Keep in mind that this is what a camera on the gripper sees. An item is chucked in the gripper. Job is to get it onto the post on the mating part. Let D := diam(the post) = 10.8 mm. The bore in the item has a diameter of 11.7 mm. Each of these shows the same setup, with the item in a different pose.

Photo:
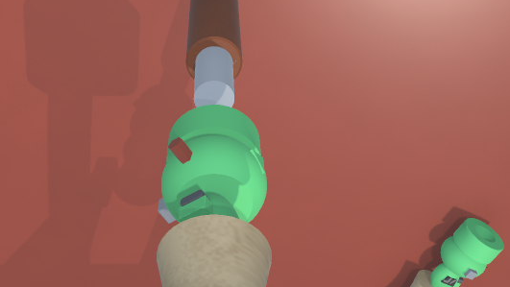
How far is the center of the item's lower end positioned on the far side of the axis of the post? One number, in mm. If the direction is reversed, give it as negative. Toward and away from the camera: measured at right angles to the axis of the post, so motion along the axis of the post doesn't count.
0.0
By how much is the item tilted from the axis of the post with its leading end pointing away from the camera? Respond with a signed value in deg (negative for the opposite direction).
0
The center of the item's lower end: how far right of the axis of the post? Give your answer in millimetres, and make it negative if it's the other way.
0.0
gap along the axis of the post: 21.3 mm

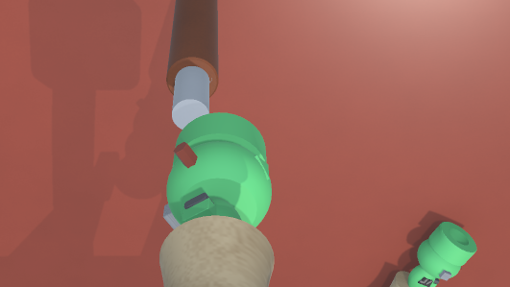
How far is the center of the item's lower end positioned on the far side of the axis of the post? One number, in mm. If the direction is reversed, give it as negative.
-10.2
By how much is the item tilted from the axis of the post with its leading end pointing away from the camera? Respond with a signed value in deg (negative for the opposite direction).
3
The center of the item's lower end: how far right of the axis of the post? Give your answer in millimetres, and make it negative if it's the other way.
8.1
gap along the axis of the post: 33.1 mm

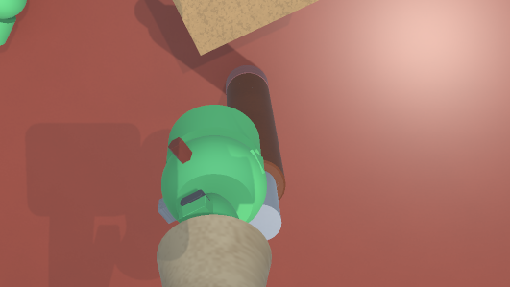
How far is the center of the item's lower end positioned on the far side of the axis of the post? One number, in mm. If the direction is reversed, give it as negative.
-23.9
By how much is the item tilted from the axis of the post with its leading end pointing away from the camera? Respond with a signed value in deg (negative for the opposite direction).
-10
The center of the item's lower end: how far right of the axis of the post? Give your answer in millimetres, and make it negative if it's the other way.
-10.6
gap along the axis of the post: 2.0 mm

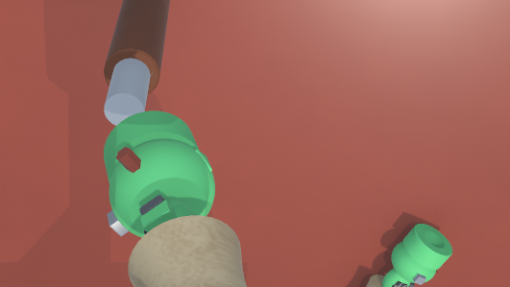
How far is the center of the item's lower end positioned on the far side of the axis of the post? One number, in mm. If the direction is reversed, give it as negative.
-4.8
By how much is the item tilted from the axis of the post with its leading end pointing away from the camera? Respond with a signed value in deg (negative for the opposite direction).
4
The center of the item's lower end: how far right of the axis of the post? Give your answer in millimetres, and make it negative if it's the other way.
7.9
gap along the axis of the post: 23.3 mm

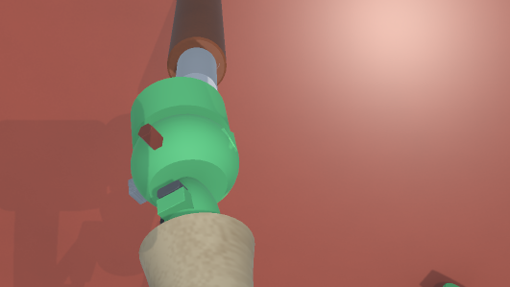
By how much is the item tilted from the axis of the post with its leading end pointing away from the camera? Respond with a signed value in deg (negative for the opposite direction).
-18
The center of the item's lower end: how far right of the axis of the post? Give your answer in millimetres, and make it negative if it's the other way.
-3.9
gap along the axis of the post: 13.1 mm
